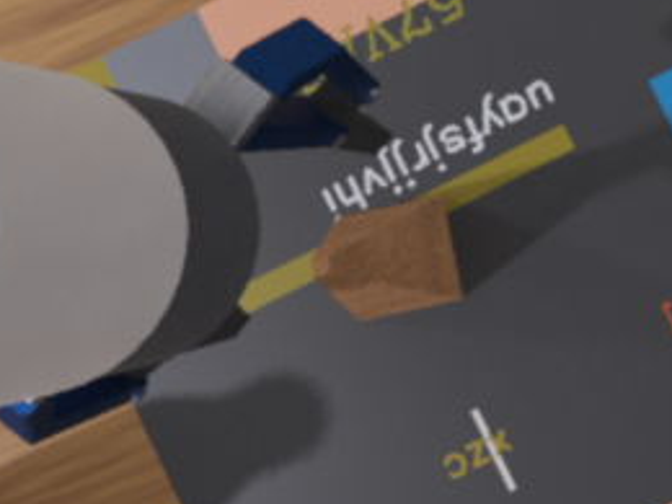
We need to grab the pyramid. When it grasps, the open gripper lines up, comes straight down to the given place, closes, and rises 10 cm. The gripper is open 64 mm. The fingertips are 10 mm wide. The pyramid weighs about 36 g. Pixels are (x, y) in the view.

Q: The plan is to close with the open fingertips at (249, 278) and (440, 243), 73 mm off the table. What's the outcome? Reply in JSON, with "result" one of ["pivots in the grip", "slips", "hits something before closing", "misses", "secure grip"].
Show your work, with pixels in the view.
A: Way in: clear.
The fingers overlap it by 21 mm from their tips.
Width at the pads: 12 mm
Once gripped, the pads press on it about 10° from head-on.
Weight: about 36 g
Center of mass: (380, 260), 1 mm horizontally from the middle of where it's gripped
The pads can hold that.
Answer: {"result": "secure grip"}
